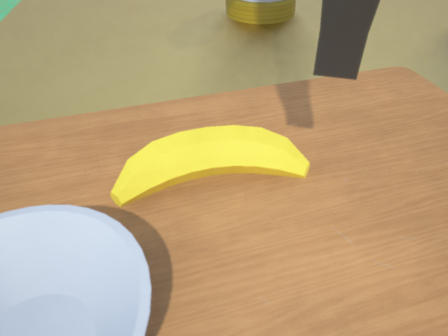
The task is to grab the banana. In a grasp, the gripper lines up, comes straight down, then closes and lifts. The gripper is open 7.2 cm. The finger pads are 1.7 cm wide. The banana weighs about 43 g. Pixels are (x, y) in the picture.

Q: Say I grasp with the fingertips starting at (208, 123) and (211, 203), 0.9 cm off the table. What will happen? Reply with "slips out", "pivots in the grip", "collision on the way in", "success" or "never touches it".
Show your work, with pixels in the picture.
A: Way in: clear.
The fingers overlap it by 1.6 cm from their tips.
Width at the pads: 3.0 cm
Once gripped, the pads press on it about 5° from head-on.
Weight: about 43 g
Center of mass: (210, 157), 0.4 cm horizontally from the middle of where it's gripped
The pads can hold that.
Answer: success
